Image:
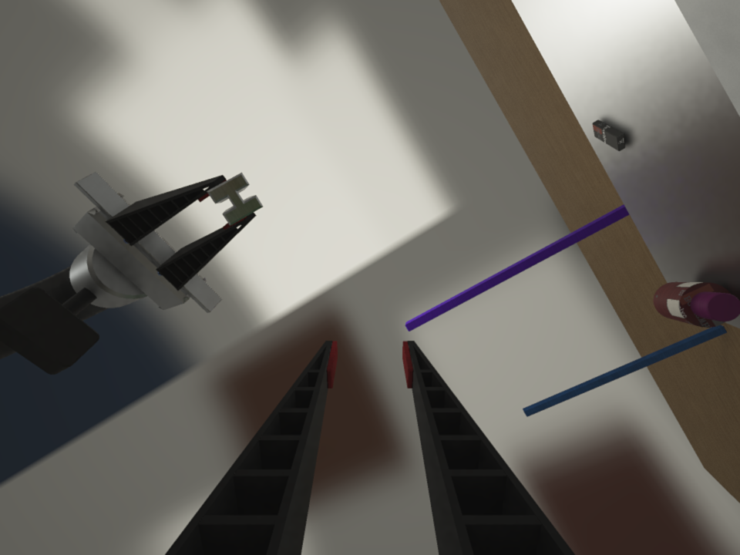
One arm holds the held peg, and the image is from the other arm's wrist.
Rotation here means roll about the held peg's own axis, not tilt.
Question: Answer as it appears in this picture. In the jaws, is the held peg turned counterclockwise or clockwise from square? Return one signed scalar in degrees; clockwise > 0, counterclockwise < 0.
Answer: 7

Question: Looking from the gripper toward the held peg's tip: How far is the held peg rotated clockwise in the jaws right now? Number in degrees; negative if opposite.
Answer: -7
